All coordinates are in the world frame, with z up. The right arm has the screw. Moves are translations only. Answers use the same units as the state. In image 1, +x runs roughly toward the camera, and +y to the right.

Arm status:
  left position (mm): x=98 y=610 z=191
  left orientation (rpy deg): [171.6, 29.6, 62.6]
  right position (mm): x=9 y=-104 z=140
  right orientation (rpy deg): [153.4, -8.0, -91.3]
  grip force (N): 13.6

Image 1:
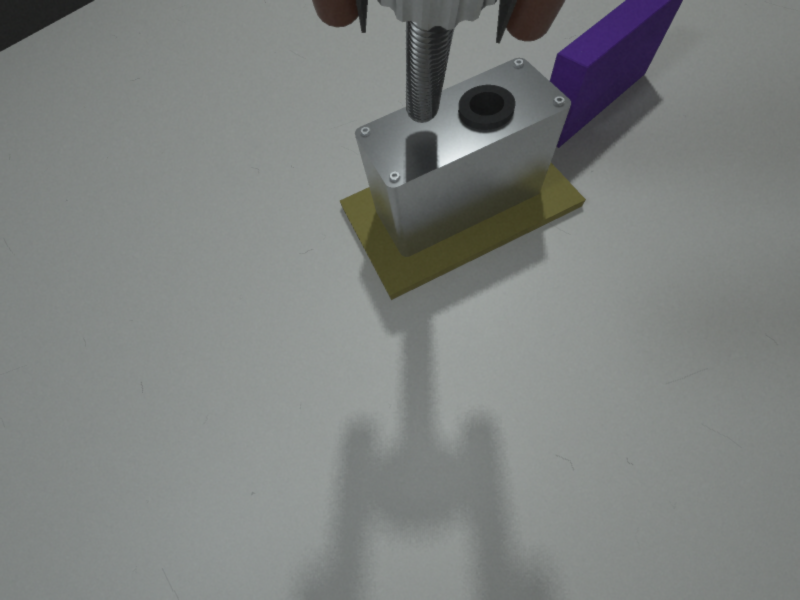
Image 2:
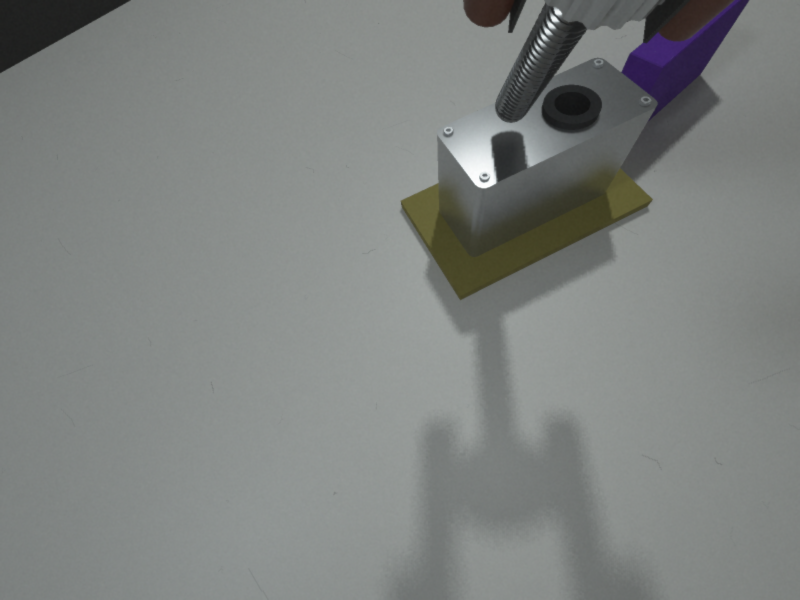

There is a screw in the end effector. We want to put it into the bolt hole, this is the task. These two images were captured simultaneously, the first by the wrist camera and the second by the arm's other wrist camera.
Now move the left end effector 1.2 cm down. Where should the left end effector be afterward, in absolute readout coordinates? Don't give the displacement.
x=98 y=610 z=179
